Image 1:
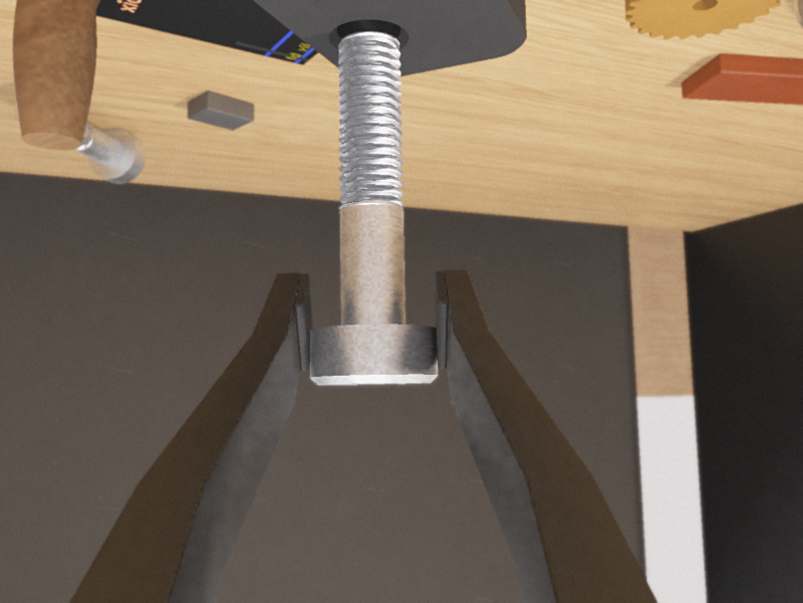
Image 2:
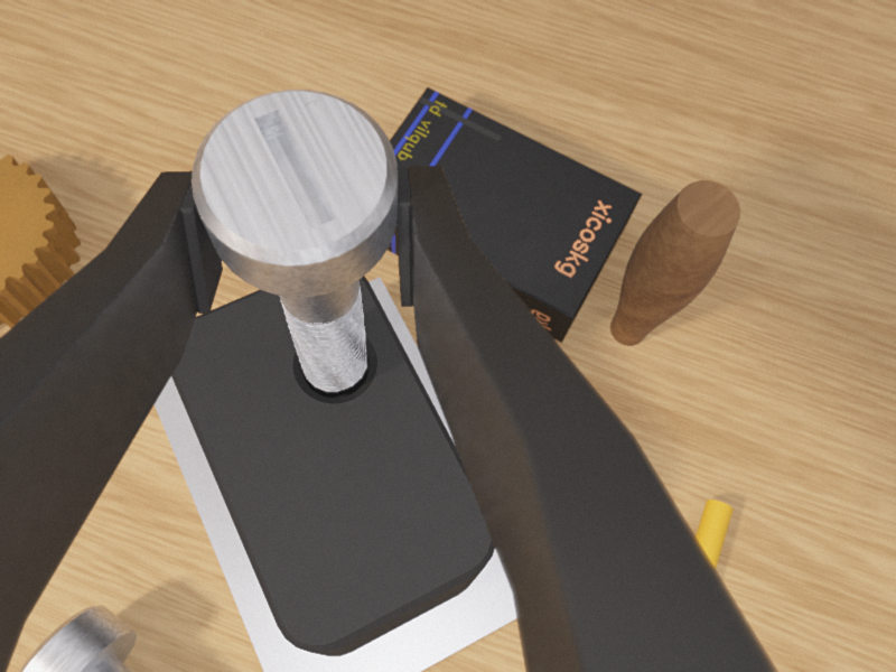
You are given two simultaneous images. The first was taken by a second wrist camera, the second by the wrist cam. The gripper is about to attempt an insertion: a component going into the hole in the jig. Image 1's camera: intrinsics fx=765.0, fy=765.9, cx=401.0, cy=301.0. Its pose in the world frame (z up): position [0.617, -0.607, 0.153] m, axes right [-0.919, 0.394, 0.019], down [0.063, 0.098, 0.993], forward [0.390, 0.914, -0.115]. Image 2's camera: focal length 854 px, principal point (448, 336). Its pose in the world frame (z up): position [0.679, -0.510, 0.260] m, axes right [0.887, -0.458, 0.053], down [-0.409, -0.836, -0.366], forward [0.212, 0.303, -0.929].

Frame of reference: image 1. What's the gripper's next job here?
It's lined up and straight, so push it straight in.
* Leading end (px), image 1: (369, 43)
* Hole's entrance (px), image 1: (369, 38)
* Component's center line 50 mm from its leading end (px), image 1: (372, 238)
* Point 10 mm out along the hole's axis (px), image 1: (369, 76)
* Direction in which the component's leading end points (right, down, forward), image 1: [-0.02, -0.99, 0.12]
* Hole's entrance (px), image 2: (335, 363)
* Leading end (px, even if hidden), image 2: (334, 361)
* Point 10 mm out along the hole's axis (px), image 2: (332, 348)
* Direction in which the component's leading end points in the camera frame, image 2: [-0.05, 0.36, 0.93]
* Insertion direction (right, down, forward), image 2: [-0.05, 0.37, 0.93]
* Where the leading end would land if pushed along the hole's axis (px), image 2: (335, 363)
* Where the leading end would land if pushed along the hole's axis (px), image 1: (369, 38)

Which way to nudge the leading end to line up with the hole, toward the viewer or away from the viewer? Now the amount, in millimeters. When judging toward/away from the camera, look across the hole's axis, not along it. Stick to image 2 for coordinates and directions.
0 mm
